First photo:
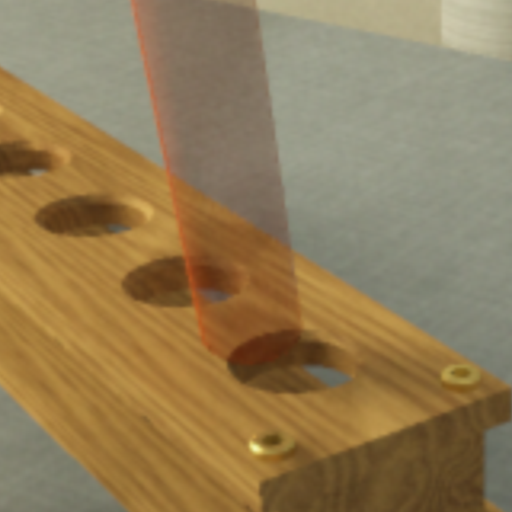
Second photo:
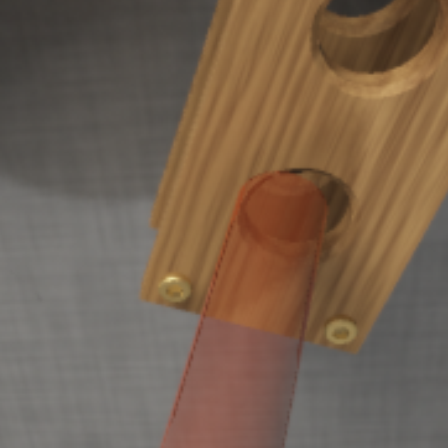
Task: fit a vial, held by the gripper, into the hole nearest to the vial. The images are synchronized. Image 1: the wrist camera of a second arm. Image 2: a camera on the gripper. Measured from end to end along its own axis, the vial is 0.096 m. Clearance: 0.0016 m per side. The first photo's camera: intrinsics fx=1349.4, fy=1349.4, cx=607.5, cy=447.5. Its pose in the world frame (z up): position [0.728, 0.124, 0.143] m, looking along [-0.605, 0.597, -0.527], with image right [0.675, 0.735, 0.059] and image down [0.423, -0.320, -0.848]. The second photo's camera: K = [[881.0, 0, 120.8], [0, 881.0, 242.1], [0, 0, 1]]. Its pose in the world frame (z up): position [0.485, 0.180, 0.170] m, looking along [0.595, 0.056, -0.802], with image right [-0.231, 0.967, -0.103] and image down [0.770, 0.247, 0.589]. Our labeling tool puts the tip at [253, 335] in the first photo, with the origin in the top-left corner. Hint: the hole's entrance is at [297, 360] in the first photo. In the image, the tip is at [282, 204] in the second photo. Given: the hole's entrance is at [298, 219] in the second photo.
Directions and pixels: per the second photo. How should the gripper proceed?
Swing the vial's back end 11 degrees to the right and 4 degrees toward the viewer, pivoting on its tip. Move the vial 2.4 mm to the right and 6.0 mm away from the viewer. Then slide it straight in.
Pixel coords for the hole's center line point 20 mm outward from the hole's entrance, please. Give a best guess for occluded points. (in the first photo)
[289, 238]
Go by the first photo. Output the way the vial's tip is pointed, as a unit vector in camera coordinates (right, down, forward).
[-0.05, 0.72, 0.70]
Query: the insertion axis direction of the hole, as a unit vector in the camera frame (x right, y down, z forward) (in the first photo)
[-0.06, 0.85, 0.53]
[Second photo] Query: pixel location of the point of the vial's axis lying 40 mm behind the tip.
[236, 389]
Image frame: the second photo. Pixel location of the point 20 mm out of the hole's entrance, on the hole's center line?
[306, 293]
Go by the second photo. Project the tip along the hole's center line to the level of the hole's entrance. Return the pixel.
[281, 191]
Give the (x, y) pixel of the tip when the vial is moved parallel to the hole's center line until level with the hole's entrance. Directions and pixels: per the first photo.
[255, 357]
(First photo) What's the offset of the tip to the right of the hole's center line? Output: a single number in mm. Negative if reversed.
-6.3
